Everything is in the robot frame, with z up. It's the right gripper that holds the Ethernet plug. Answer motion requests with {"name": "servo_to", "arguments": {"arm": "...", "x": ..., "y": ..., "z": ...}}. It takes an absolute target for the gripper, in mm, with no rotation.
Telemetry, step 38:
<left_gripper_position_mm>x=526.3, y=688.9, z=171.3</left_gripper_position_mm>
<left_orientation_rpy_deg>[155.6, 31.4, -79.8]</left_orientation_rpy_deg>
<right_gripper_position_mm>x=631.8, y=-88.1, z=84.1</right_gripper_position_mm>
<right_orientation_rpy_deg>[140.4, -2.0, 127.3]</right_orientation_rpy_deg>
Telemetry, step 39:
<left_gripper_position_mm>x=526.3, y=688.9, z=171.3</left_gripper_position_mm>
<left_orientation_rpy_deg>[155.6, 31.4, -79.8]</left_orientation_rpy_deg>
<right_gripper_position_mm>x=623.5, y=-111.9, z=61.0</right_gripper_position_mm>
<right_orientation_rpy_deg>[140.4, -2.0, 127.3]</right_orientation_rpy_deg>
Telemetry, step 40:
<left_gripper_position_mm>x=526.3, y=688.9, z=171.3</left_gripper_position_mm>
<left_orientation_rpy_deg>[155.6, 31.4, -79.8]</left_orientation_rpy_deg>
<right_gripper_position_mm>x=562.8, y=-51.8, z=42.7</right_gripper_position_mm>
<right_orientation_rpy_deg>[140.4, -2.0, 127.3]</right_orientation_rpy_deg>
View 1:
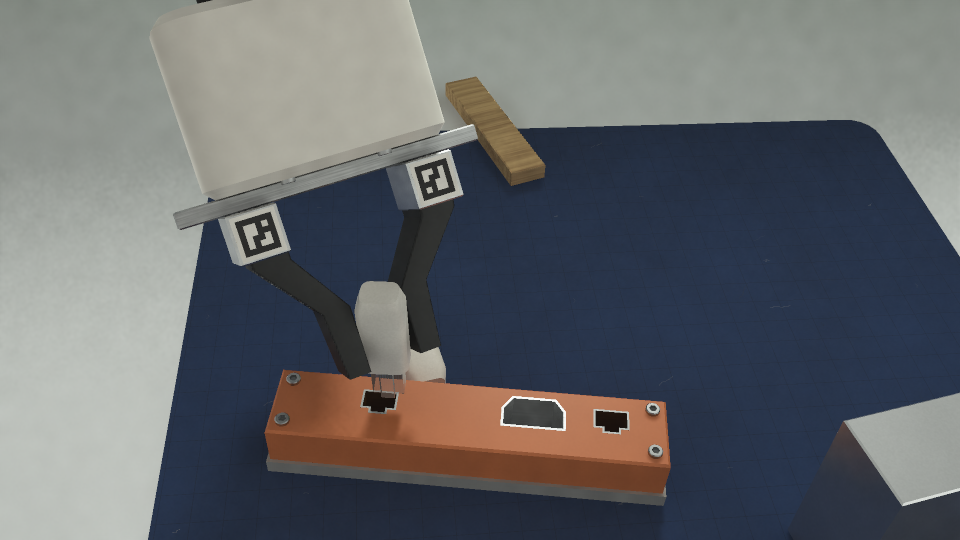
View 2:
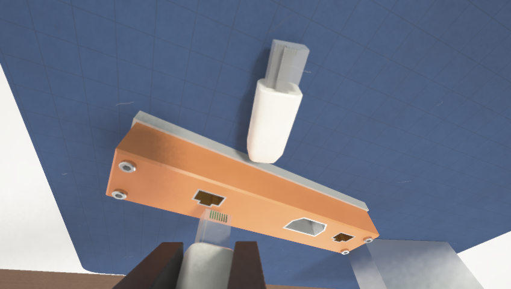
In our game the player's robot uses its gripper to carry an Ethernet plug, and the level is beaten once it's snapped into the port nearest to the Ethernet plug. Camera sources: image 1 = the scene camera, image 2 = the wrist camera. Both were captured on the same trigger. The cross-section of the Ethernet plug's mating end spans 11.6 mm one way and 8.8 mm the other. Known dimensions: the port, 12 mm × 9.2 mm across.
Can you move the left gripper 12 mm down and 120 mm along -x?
{"name": "servo_to", "arguments": {"arm": "left", "x": 406.3, "y": 688.9, "z": 159.3}}
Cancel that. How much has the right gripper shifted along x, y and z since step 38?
x=-69.0, y=36.3, z=-41.4
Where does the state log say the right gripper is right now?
x=562.8, y=-51.8, z=42.7
